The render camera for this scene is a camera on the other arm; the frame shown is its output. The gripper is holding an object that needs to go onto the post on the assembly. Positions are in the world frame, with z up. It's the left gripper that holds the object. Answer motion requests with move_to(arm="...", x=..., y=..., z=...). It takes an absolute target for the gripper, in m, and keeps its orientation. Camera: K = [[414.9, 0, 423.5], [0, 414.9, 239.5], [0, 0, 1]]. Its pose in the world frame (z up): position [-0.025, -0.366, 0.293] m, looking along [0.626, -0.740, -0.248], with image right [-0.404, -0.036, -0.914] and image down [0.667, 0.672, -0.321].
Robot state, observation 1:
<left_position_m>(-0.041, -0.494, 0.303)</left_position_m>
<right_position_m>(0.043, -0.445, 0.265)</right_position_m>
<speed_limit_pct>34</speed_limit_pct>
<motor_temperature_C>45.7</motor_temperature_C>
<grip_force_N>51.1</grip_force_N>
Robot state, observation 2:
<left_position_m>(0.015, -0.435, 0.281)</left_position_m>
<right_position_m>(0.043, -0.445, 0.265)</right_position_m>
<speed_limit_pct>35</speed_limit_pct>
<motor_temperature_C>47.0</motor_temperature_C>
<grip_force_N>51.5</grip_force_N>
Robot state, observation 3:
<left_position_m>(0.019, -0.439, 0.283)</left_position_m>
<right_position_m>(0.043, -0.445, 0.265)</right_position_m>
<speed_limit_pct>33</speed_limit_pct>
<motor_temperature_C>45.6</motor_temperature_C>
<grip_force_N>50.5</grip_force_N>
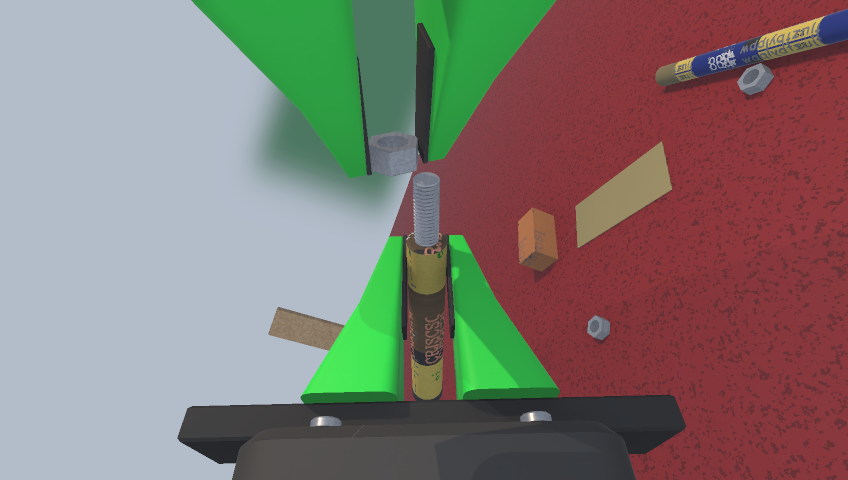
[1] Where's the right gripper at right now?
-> (0.043, -0.445, 0.265)
